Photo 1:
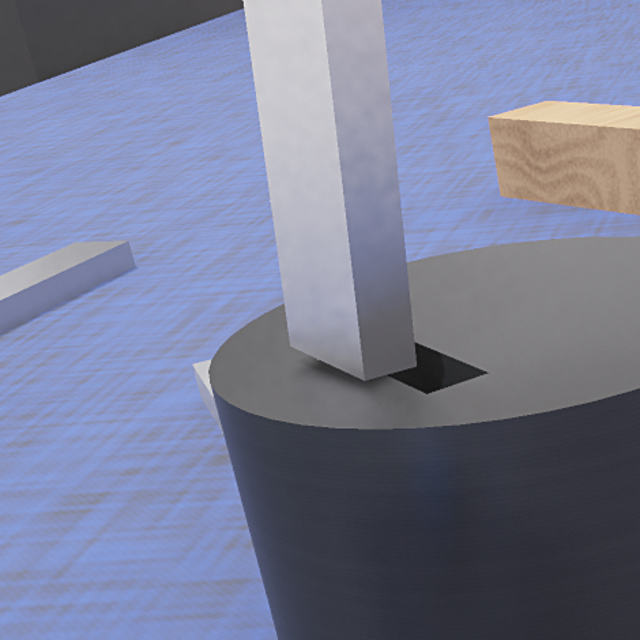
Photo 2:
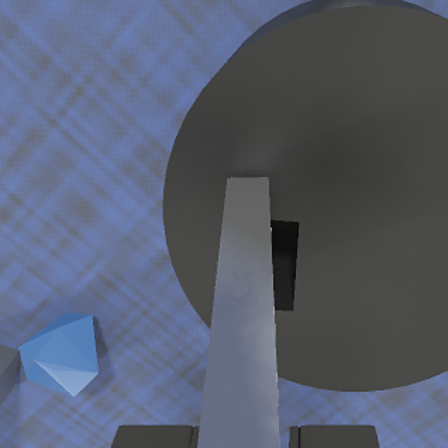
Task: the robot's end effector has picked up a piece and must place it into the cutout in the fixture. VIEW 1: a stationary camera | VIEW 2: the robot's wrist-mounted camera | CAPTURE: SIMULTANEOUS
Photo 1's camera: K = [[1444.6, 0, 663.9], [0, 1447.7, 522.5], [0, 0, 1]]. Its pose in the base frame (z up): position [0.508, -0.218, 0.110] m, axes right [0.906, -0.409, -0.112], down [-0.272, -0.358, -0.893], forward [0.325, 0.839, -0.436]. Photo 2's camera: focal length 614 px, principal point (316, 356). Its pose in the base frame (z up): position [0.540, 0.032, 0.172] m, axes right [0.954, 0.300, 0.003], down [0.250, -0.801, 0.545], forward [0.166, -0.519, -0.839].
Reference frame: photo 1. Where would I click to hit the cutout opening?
(419, 366)

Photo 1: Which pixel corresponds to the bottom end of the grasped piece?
(352, 356)

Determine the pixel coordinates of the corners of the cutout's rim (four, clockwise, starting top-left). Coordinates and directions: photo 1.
(353, 360), (413, 341), (489, 372), (427, 394)

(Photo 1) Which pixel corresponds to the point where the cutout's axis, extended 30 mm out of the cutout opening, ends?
(377, 150)

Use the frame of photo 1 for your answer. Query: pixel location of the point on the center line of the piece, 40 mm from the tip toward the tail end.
(318, 64)

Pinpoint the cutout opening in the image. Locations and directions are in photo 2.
(274, 267)

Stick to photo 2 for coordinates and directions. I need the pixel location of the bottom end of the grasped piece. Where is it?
(251, 224)

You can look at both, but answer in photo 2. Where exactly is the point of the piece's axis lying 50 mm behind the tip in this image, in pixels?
(248, 364)

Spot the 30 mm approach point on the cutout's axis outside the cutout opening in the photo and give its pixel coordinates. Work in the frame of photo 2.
(265, 335)

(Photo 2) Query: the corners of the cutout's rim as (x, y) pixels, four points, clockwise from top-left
(254, 218), (299, 221), (293, 311), (251, 308)

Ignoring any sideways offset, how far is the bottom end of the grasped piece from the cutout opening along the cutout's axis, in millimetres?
1 mm

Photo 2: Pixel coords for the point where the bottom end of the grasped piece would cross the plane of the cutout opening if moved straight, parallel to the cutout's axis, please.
(251, 223)

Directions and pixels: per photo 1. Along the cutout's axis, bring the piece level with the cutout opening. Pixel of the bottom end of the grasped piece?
(353, 362)

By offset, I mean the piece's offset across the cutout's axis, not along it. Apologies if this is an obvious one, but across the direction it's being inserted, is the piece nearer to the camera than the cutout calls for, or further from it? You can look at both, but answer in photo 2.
nearer

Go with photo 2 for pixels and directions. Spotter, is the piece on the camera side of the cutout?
Yes

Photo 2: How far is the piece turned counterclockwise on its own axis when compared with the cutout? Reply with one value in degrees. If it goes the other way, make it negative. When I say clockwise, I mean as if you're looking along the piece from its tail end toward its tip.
5

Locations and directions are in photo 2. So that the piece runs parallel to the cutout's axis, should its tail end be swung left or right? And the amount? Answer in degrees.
Left, 5 deg

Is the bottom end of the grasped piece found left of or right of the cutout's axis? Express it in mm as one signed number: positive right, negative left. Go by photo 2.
-7

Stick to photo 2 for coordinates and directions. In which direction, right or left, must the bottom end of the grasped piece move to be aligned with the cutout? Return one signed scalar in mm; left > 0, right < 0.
-7

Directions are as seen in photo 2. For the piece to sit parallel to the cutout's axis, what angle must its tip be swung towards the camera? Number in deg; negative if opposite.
-2

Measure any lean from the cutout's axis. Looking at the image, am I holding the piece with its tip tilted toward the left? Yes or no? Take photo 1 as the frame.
Yes

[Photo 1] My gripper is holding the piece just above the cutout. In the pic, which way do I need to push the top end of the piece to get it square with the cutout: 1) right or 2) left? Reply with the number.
2
